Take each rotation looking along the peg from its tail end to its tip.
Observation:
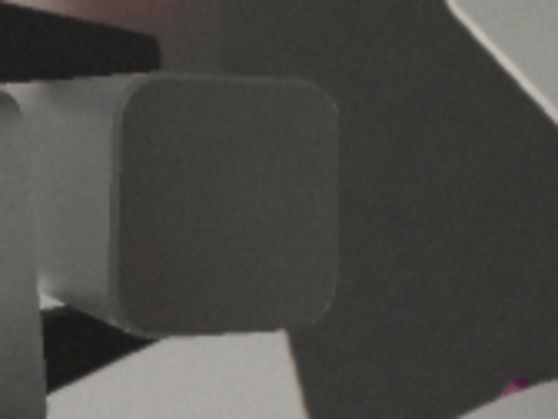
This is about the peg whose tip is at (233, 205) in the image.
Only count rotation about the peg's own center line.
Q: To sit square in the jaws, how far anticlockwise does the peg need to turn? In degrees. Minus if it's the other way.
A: -6
